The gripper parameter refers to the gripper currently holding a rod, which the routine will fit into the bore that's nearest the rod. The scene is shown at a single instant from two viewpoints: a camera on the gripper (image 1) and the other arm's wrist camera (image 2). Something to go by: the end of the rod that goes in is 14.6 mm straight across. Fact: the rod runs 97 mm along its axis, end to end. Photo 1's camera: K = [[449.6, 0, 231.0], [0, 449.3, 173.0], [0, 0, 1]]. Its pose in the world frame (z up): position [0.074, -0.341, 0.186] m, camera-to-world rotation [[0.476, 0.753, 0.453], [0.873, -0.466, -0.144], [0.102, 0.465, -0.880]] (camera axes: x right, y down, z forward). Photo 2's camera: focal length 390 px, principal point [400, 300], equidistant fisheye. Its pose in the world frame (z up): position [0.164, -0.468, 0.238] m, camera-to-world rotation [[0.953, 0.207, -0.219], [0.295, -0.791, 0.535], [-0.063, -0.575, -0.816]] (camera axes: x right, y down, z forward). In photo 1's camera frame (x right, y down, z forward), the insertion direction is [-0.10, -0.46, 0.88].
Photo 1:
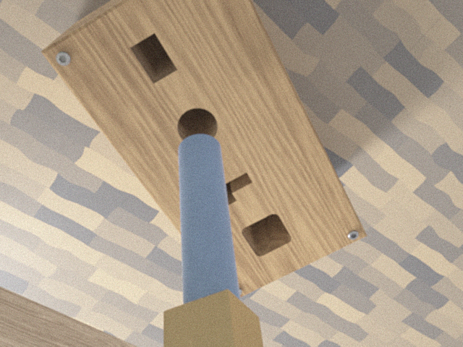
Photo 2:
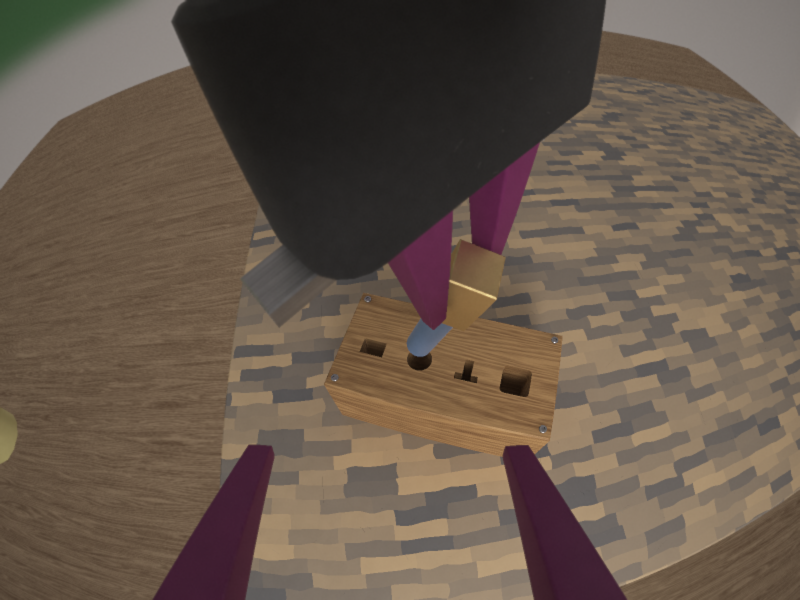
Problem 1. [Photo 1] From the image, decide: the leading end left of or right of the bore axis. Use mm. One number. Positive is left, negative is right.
0.0
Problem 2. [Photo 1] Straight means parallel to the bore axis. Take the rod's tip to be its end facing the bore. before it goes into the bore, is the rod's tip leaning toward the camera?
yes
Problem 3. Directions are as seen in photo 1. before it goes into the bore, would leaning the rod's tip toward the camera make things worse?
yes
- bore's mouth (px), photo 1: [197, 127]
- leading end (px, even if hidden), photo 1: [199, 146]
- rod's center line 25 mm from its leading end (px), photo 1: [203, 202]
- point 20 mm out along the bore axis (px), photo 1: [199, 149]
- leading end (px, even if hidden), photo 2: [418, 344]
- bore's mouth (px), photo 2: [419, 359]
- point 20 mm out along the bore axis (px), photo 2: [418, 343]
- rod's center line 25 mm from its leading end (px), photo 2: [429, 331]
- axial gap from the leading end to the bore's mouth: 17.8 mm
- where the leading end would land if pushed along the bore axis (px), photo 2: [419, 359]
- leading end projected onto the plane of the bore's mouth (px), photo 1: [197, 127]
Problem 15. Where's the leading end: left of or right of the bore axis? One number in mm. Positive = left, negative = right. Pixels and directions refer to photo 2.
0.1
